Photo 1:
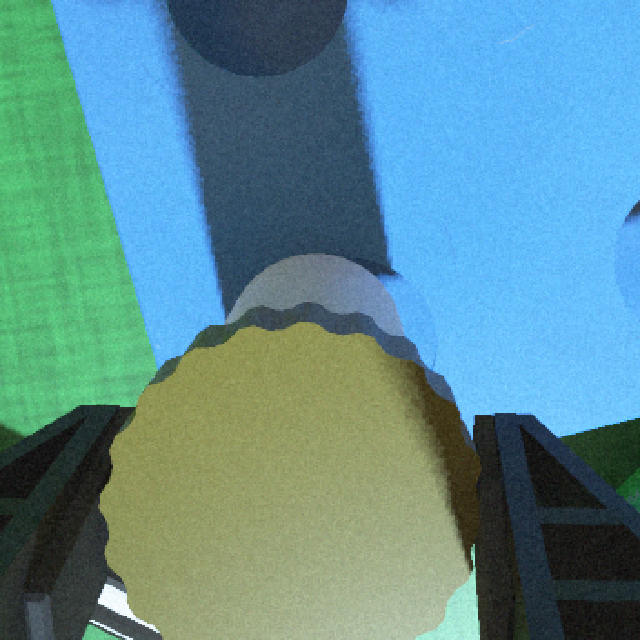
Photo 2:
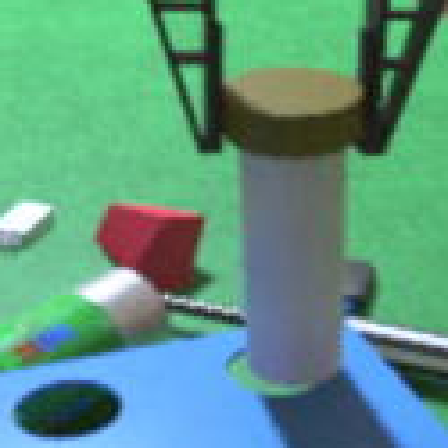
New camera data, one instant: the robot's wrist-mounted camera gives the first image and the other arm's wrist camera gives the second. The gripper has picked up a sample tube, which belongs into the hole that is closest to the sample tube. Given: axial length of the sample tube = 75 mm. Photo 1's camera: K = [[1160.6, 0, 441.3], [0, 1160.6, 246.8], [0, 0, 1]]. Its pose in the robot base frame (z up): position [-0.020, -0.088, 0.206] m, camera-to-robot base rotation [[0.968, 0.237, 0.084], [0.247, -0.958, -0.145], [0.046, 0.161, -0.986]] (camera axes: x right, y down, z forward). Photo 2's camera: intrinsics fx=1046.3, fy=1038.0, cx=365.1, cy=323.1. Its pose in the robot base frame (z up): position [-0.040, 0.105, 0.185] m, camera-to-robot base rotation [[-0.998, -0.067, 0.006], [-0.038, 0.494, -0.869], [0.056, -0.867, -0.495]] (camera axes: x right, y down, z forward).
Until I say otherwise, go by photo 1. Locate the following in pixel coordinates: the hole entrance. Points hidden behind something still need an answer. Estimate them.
[350, 344]
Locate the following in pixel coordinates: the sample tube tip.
[315, 338]
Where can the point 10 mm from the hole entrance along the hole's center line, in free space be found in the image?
[347, 361]
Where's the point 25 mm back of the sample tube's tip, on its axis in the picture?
[311, 376]
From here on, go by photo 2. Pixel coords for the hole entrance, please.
[275, 367]
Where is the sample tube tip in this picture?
[294, 361]
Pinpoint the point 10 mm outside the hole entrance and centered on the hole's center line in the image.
[276, 335]
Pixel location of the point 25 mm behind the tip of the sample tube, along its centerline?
[294, 280]
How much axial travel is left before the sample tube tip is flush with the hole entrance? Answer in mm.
2 mm
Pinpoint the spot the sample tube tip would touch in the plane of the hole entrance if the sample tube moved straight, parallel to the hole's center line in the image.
[294, 369]
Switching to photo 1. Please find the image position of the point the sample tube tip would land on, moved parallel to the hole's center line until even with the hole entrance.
[316, 334]
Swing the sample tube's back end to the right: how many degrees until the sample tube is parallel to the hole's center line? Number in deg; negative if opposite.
-2
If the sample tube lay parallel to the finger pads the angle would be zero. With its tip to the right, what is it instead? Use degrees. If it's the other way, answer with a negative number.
-4
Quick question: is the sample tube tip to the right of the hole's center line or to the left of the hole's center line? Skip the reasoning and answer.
left
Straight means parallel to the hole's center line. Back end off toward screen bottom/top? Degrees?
Toward screen top, 3°
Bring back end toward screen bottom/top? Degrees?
Toward screen bottom, 3°
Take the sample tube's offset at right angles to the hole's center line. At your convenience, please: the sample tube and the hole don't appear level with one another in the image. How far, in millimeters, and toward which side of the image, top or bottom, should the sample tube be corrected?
Toward the bottom, 1 mm
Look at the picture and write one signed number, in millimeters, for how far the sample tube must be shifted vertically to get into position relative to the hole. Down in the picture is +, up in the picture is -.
+1 mm
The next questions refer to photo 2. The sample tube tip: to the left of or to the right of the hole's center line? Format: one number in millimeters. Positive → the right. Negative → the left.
5
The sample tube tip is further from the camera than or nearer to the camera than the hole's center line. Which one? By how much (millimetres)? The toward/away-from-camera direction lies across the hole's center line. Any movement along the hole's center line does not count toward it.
1 mm nearer
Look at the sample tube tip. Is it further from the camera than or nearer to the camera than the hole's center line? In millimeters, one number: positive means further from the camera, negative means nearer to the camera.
-1
